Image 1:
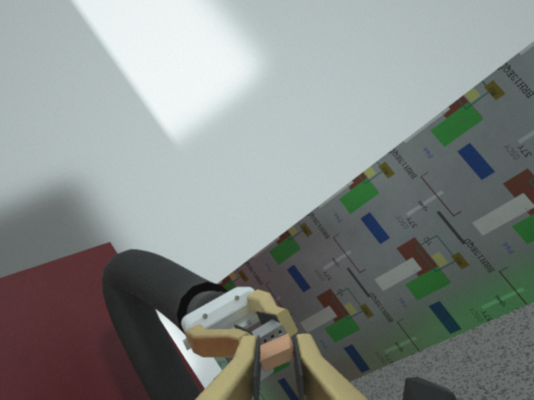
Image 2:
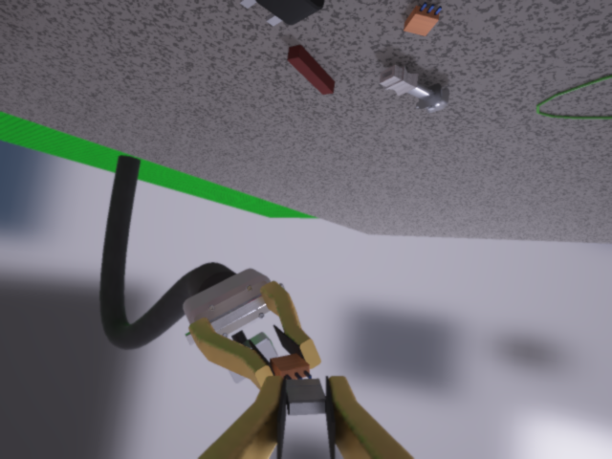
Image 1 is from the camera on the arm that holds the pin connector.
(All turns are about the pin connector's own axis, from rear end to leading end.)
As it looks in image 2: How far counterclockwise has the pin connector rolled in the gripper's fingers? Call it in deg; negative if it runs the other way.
-21.5
